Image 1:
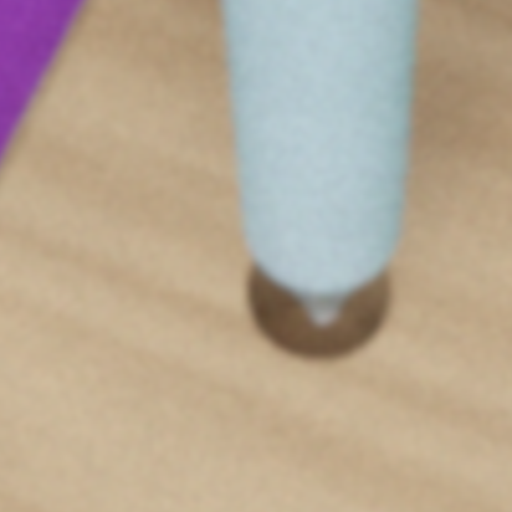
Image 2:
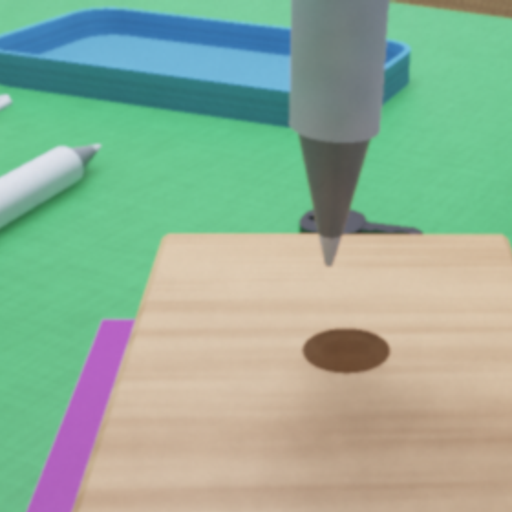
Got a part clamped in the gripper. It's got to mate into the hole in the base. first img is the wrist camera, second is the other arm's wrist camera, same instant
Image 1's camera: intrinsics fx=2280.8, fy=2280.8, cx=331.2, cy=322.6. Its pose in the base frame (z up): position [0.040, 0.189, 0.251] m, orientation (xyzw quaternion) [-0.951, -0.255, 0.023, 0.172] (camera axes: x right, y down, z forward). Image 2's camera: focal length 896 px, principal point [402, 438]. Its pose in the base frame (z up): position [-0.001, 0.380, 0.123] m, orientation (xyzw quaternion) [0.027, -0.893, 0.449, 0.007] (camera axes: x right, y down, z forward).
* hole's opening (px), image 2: [346, 349]
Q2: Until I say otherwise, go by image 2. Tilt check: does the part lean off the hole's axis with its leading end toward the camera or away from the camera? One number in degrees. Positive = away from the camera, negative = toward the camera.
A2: 1
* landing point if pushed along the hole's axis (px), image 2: [329, 330]
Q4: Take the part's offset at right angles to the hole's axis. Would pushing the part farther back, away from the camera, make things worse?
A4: Yes
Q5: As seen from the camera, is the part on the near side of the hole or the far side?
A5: far
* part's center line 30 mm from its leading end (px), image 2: [337, 62]
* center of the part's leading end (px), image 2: [328, 265]
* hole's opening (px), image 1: [319, 291]
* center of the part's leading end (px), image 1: [323, 316]
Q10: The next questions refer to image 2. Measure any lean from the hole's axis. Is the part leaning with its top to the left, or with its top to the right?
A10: Top to the right
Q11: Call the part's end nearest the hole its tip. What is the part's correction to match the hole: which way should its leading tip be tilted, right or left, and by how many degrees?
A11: Right, 3 degrees
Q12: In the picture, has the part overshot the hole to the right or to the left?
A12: It has overshot to the left.
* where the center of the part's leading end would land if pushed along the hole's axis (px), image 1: [318, 359]
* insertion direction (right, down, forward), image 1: [-0.04, 0.34, 0.94]
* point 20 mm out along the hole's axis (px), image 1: [328, 210]
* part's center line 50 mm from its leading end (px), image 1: [321, 45]
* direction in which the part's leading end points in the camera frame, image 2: [-0.09, 0.80, 0.60]
